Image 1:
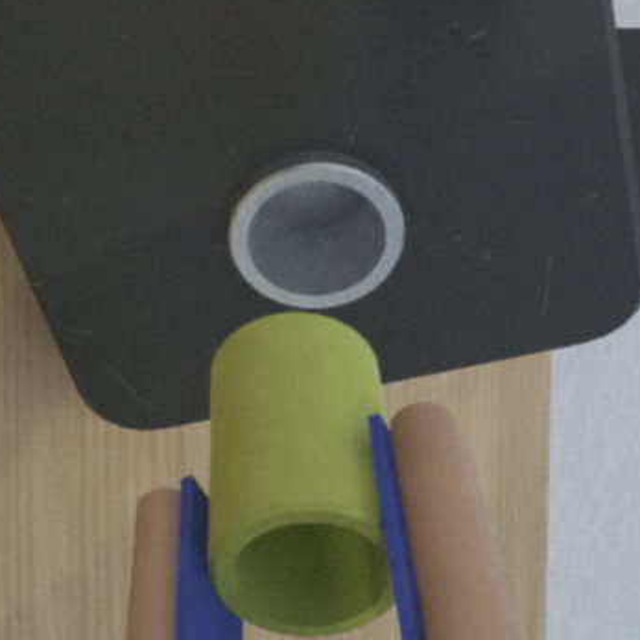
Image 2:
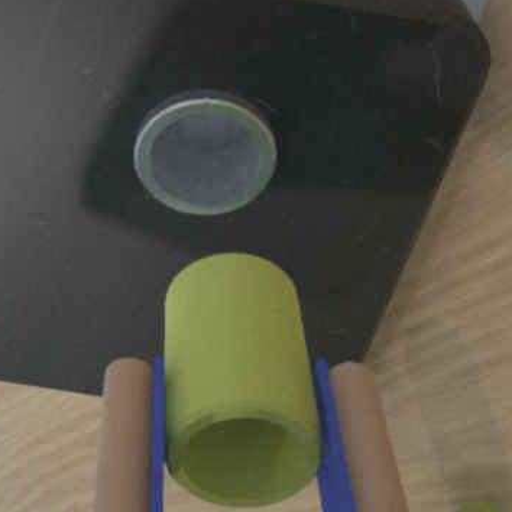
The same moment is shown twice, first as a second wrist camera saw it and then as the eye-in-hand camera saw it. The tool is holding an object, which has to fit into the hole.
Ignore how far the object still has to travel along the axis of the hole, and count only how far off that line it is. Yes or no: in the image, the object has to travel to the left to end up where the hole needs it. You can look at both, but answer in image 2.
Yes

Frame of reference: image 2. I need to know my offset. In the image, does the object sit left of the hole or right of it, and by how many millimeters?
Right of it, 3.1 mm

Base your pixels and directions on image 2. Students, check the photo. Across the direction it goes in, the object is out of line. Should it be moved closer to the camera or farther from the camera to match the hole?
Closer

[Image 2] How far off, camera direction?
4.0 mm too far from the camera.
